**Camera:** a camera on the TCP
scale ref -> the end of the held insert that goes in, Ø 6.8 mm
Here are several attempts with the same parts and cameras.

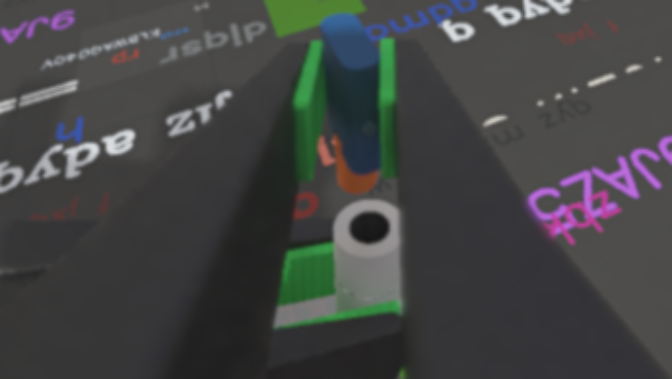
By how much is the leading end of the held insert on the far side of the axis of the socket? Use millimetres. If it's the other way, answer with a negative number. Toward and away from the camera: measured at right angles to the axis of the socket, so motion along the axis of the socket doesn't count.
1.0

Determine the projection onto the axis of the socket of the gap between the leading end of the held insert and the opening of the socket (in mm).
9.9

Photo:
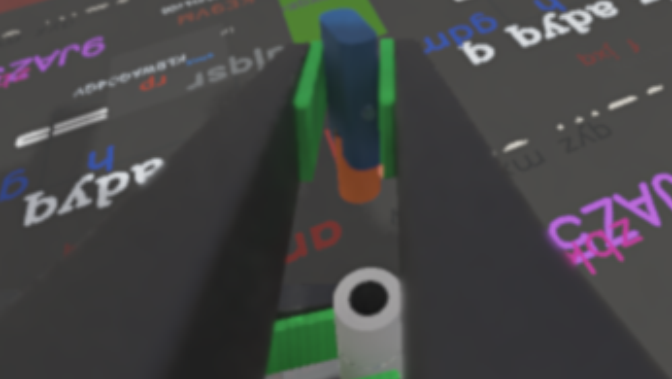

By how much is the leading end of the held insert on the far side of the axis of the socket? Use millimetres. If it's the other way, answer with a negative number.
-1.8

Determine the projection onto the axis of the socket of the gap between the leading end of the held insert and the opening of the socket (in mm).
26.2
